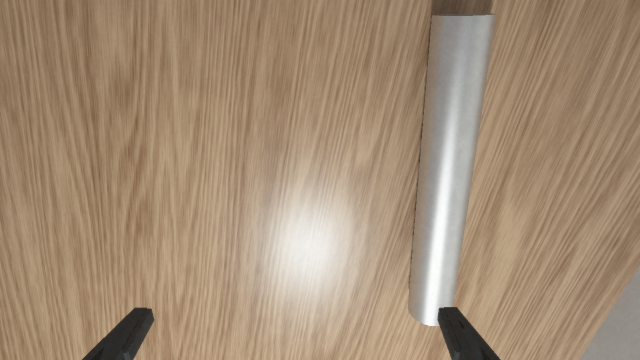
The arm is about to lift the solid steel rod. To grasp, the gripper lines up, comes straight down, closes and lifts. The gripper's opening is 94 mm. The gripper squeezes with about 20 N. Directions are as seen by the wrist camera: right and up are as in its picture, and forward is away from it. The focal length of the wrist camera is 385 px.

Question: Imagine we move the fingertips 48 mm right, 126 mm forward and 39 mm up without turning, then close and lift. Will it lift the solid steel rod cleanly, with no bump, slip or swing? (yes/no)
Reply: no

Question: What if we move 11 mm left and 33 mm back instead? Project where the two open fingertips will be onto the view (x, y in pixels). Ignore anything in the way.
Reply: (51, 359) and (432, 359)

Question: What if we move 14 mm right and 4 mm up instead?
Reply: (194, 300) and (478, 299)

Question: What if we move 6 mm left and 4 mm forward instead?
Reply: (139, 309) and (414, 308)

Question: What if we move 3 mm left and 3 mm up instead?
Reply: (143, 304) and (427, 303)

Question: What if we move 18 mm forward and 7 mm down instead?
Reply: (174, 314) and (423, 313)

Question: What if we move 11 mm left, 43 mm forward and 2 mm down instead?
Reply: (170, 283) and (382, 283)

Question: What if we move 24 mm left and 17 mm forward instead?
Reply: (109, 297) and (359, 297)

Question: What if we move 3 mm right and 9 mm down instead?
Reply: (163, 339) and (447, 339)
